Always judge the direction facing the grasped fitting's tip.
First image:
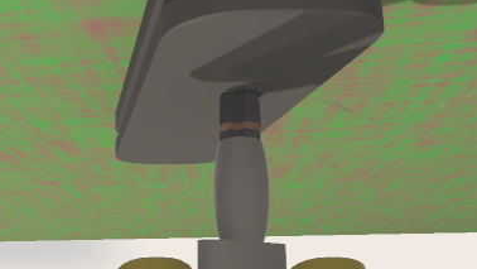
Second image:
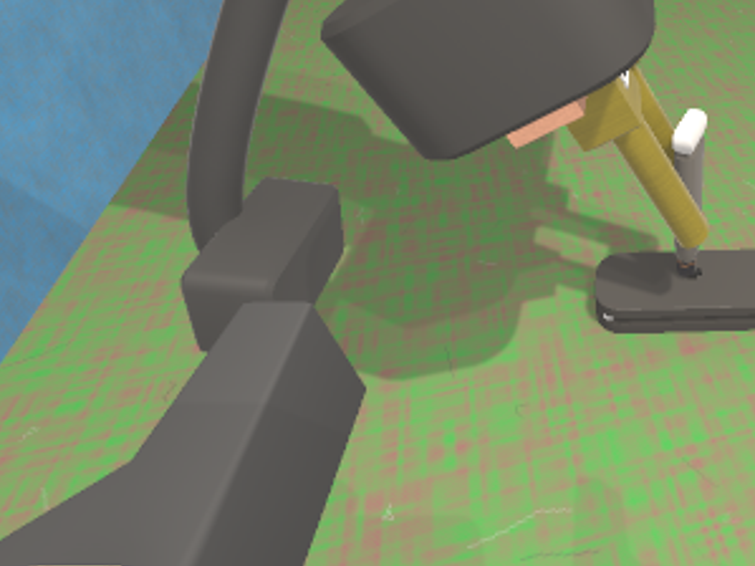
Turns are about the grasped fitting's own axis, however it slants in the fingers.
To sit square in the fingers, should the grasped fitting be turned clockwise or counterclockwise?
clockwise
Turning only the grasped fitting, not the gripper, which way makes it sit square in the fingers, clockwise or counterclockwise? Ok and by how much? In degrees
clockwise, 22°
